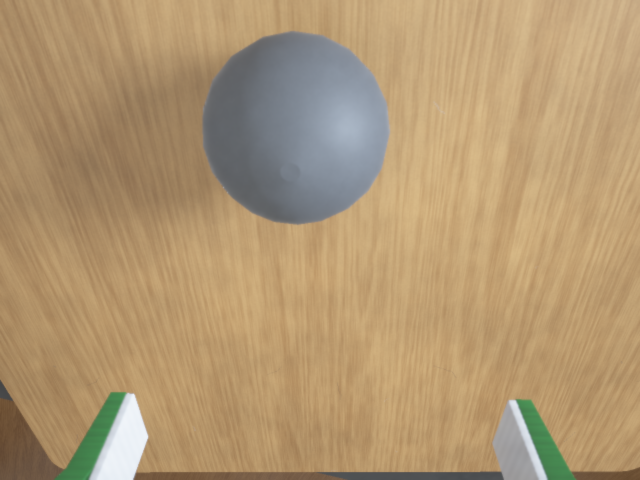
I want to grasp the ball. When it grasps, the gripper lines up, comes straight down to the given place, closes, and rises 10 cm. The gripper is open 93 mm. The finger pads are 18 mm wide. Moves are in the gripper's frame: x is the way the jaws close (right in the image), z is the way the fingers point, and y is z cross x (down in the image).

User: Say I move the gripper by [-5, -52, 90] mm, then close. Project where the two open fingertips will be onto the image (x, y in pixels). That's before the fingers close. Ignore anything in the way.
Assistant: [182, 106] and [441, 110]

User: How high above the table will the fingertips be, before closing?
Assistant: 12 mm

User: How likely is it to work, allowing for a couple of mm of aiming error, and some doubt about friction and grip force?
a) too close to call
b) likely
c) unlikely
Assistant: b

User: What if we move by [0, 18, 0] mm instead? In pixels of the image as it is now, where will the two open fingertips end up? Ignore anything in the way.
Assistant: [154, 453] and [484, 460]

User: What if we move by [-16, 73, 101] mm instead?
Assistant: [203, 334] and [378, 337]

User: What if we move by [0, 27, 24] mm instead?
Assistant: [181, 402] and [457, 407]

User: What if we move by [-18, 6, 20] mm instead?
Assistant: [108, 368] and [414, 374]

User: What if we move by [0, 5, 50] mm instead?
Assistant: [191, 301] and [452, 305]

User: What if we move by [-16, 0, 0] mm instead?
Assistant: [80, 413] and [437, 420]

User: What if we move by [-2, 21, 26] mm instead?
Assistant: [174, 386] and [454, 391]
